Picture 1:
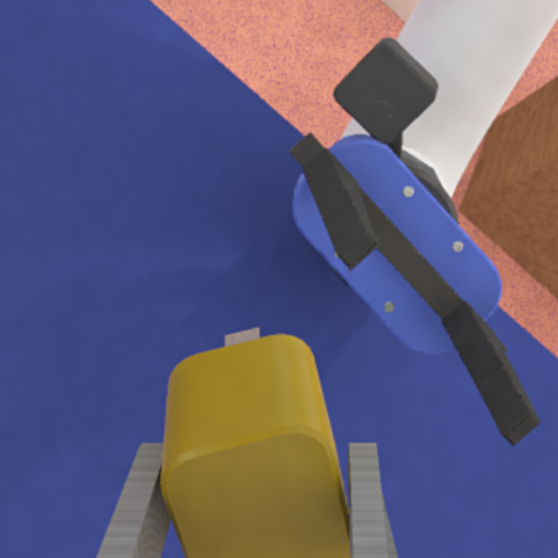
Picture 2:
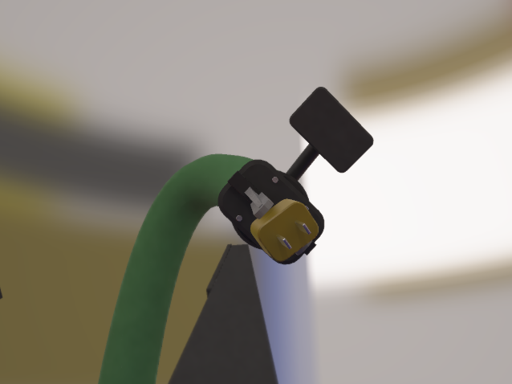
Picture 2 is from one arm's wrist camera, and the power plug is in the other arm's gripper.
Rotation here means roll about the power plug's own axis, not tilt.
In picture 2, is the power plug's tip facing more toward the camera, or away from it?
toward
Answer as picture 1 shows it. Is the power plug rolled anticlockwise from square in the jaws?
yes
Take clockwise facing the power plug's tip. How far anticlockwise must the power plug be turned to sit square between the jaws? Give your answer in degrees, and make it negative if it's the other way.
11
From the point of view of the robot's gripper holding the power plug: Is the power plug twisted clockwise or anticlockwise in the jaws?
anticlockwise
